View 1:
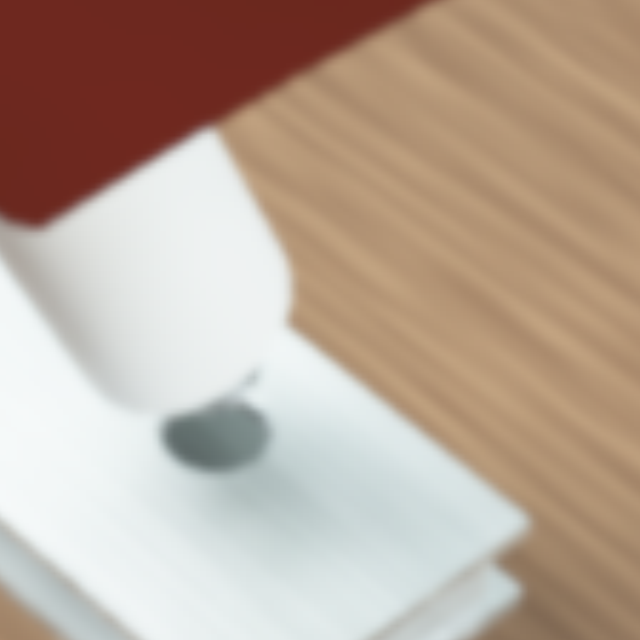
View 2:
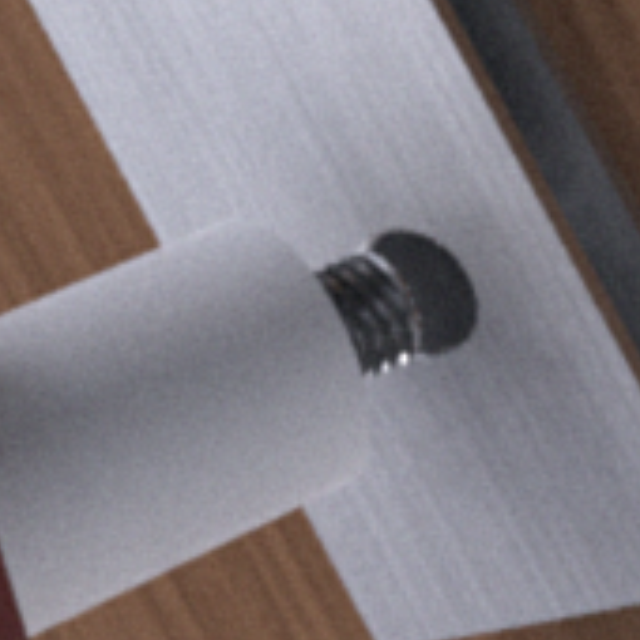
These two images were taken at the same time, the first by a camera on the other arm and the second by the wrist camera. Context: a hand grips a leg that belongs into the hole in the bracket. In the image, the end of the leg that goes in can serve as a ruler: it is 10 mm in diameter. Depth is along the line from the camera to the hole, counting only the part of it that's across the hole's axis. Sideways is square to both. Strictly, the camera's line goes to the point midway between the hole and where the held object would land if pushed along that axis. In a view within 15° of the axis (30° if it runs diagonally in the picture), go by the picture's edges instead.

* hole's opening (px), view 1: [214, 429]
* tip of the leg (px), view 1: [217, 374]
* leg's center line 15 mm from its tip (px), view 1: [159, 282]
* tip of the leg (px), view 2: [385, 304]
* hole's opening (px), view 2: [413, 295]
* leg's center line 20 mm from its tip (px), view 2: [180, 398]
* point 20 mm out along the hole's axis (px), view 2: [280, 394]
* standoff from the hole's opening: 6 mm
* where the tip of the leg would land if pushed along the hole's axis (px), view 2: [421, 278]
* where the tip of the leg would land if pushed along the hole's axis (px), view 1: [219, 415]
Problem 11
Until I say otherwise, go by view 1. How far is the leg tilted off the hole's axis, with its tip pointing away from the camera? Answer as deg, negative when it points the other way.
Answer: 10
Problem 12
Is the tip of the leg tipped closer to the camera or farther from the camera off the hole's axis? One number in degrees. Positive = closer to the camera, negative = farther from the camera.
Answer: -10
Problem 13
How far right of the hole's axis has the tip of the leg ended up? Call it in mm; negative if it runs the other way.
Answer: 1
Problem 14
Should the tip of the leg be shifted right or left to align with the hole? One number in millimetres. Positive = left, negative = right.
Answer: 1
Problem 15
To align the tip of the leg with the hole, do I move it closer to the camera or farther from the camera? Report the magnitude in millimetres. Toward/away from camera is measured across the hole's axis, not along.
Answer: 2 mm closer
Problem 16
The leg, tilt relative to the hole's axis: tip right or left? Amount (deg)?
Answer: 21° right
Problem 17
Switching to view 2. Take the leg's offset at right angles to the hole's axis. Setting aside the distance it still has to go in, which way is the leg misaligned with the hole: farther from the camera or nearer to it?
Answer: Nearer
